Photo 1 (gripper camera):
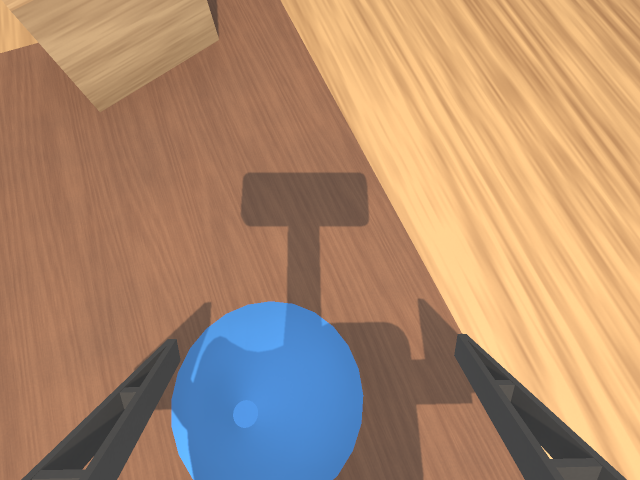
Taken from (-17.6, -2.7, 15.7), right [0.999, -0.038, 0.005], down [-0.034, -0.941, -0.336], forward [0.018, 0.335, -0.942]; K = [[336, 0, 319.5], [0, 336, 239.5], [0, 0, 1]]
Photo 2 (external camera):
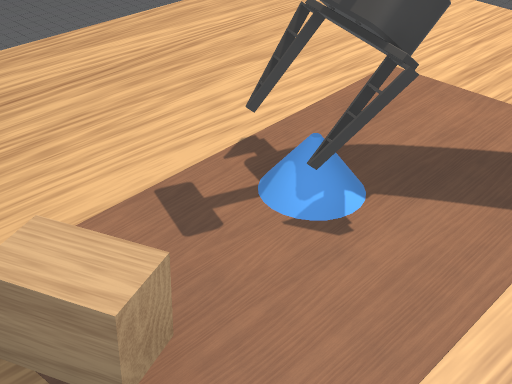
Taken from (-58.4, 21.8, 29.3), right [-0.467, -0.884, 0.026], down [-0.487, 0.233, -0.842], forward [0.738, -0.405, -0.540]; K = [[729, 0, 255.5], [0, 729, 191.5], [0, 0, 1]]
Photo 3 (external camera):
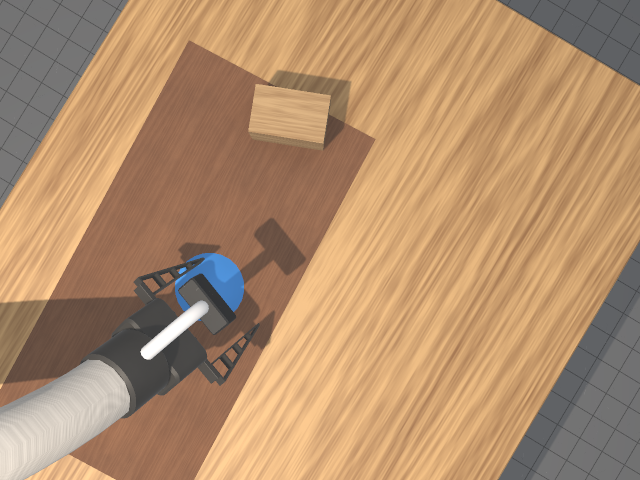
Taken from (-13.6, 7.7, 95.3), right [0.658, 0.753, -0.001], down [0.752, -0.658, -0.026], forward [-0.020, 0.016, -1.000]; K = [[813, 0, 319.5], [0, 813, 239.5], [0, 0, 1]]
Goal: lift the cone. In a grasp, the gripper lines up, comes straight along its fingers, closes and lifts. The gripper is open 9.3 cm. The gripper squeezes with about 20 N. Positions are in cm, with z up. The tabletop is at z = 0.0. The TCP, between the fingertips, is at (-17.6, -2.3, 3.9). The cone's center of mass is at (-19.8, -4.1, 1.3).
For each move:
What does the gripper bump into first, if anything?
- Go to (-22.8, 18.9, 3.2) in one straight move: The block
